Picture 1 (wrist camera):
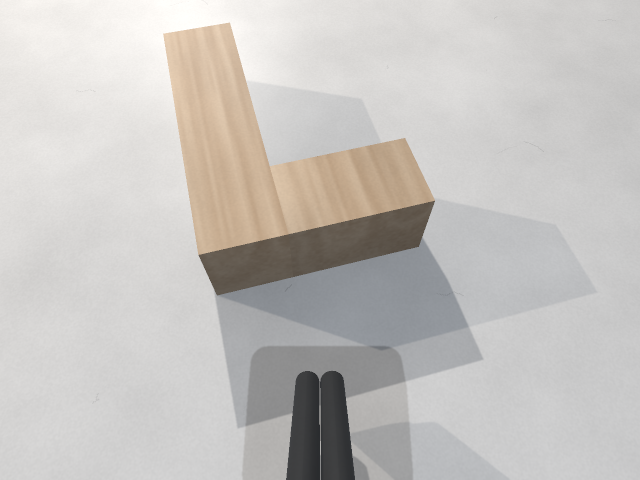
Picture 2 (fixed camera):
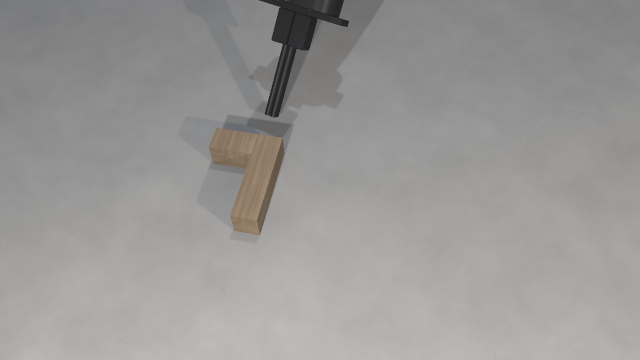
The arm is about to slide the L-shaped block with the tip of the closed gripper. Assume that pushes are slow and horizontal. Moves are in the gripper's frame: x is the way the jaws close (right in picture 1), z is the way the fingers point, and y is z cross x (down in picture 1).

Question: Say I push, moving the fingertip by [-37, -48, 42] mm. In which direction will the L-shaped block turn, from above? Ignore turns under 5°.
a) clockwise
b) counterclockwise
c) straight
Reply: a
